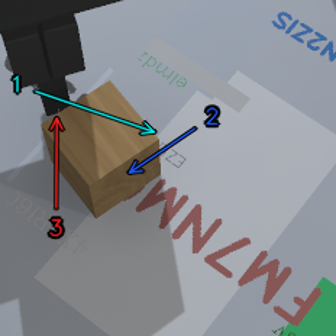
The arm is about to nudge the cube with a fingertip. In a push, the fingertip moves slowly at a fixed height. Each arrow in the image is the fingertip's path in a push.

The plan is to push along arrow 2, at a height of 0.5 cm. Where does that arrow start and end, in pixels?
From (195, 128) to (129, 172)

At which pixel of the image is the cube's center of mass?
(102, 150)

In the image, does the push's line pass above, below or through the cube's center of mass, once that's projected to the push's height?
Below it

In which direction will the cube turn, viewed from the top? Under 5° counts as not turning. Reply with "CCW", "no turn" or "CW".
CW
